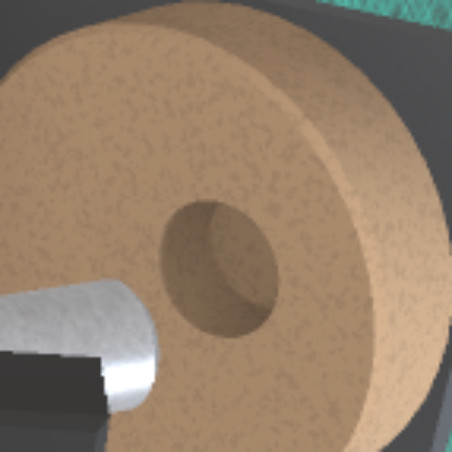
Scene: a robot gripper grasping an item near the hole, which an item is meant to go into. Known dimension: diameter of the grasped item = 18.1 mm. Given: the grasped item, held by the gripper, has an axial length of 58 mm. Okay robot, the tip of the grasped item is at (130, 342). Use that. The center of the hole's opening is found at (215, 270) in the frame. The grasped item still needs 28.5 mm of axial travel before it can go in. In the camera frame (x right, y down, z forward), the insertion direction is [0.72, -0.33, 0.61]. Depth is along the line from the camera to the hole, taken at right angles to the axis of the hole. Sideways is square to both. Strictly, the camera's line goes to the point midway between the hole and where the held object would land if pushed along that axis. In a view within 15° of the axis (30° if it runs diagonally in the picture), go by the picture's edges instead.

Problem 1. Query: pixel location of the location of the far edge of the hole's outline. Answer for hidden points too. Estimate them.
(167, 295)
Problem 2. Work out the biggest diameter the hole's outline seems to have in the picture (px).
143 px
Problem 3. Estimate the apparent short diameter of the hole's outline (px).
114 px
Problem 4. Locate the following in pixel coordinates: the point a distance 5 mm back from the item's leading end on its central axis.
(98, 347)
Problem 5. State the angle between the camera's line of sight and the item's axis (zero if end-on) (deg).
58°
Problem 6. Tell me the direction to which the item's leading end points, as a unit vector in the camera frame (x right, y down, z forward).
[0.91, -0.15, 0.38]
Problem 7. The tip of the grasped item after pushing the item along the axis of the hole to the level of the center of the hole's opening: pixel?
(246, 281)
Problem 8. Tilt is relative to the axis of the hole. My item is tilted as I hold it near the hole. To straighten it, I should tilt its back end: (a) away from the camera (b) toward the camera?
b
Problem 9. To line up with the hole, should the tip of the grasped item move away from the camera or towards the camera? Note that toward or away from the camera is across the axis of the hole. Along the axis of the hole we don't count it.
away
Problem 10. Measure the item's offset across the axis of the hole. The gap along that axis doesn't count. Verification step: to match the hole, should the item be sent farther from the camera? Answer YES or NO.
YES
